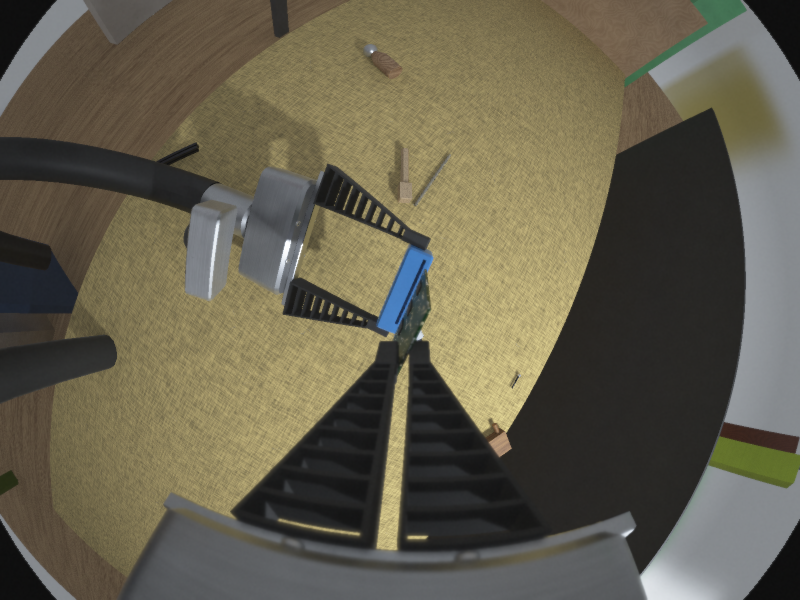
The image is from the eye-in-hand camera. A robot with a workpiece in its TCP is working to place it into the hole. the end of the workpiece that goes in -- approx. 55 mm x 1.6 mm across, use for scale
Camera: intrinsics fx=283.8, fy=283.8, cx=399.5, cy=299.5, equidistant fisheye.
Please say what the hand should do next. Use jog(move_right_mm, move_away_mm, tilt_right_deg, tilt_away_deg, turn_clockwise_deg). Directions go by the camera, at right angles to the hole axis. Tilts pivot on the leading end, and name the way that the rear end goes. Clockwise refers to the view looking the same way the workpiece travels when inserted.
jog(-0.1, 0.2, 0, 0, 0)
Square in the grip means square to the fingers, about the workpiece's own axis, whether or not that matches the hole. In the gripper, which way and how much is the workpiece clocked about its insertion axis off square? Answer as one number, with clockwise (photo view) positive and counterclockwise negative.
24.3°
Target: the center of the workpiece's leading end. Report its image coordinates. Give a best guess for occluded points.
(409, 305)
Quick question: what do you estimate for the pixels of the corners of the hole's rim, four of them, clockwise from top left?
(423, 259), (426, 260), (397, 324), (394, 323)
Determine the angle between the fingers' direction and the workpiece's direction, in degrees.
0.2 degrees
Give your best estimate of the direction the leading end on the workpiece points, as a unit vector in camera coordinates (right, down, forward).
[0.06, -0.36, 0.93]
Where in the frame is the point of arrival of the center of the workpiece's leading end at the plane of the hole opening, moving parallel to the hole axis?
(410, 293)
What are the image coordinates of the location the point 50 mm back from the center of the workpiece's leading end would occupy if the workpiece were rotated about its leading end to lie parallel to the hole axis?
(406, 342)
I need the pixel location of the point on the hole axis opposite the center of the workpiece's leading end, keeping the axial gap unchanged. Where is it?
(408, 306)
